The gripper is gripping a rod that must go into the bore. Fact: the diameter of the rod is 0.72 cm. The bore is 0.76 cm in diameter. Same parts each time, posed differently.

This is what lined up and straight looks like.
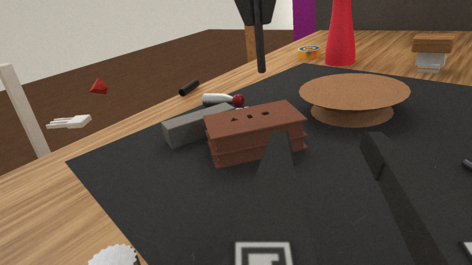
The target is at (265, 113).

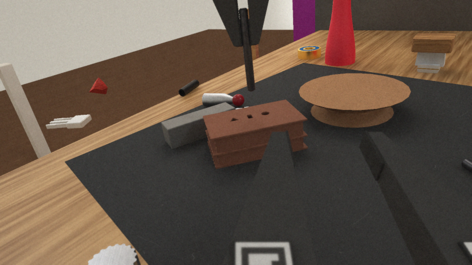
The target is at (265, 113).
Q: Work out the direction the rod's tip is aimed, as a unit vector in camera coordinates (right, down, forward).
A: [0.13, 0.89, 0.45]

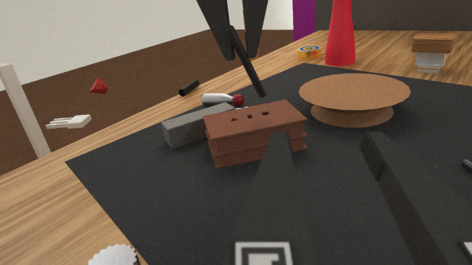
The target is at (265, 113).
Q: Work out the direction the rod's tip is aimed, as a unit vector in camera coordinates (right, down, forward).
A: [0.44, 0.71, 0.55]
